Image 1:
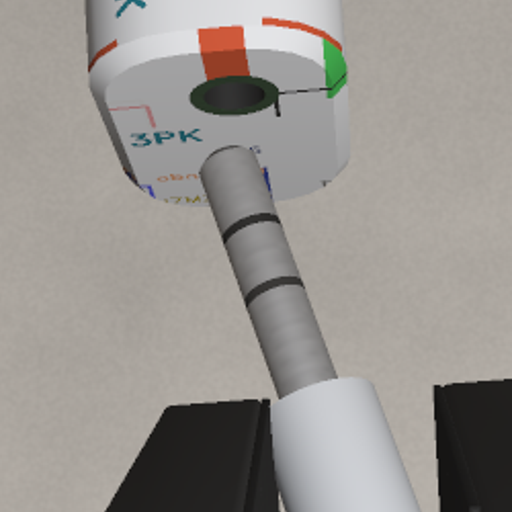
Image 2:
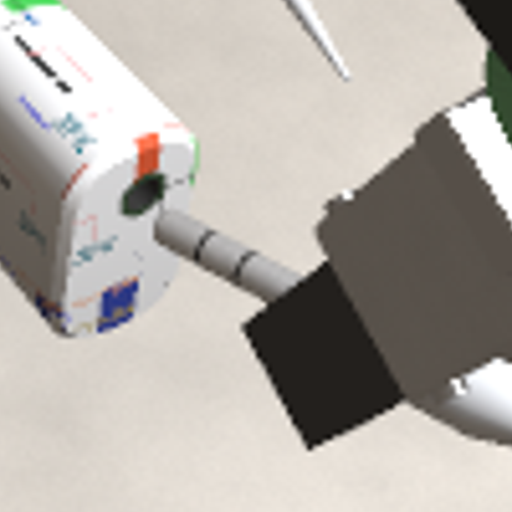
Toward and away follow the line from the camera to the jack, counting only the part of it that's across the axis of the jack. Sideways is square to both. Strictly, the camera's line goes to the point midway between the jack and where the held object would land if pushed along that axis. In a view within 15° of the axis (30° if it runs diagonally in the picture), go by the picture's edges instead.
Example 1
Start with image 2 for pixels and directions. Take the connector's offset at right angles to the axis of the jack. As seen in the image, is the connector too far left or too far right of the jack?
Too far left

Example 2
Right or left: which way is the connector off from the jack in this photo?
It's off to the left.

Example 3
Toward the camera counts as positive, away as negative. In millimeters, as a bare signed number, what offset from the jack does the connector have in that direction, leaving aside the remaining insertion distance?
0.8

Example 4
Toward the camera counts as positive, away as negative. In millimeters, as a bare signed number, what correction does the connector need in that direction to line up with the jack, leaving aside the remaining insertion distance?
-0.8

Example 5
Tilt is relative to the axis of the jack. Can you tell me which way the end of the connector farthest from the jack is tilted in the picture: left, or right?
Right

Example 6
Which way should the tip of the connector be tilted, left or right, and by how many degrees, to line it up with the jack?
Right, 17 degrees

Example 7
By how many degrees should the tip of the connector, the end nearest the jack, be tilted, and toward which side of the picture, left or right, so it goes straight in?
17° to the right
